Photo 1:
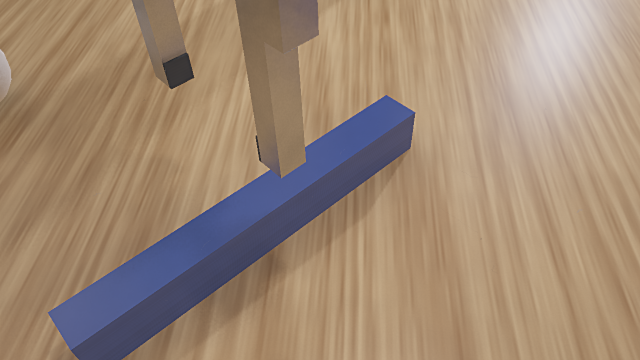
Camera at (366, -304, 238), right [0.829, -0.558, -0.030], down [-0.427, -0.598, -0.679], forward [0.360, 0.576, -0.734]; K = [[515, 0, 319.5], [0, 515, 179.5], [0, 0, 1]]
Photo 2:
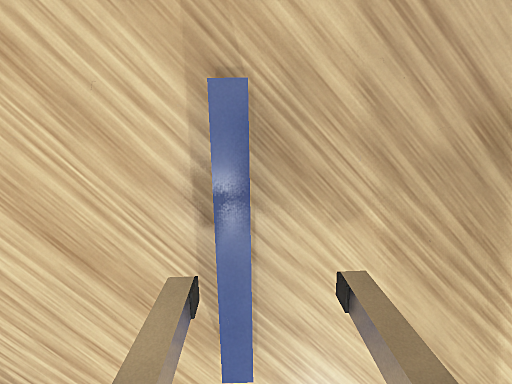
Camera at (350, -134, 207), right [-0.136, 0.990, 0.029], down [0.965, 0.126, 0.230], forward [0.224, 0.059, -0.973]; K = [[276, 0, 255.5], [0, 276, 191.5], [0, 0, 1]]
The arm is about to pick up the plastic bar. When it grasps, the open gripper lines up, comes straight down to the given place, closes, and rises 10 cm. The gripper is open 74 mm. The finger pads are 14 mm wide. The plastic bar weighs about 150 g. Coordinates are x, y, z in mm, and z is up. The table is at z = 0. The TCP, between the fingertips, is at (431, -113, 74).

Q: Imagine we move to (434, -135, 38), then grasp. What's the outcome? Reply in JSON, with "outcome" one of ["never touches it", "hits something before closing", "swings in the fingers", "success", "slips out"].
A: {"outcome": "never touches it"}

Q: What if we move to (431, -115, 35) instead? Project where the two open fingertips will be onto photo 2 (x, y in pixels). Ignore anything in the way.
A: (205, 254) and (315, 251)

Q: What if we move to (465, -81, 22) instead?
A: (248, 291) and (345, 288)

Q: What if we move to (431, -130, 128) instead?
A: (121, 371) and (335, 362)

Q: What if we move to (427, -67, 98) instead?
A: (290, 318) and (448, 312)

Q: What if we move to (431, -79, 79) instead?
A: (260, 299) and (399, 294)

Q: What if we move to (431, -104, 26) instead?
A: (222, 249) and (326, 246)

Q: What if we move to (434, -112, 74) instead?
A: (199, 292) and (336, 287)

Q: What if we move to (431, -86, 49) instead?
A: (248, 269) and (364, 265)
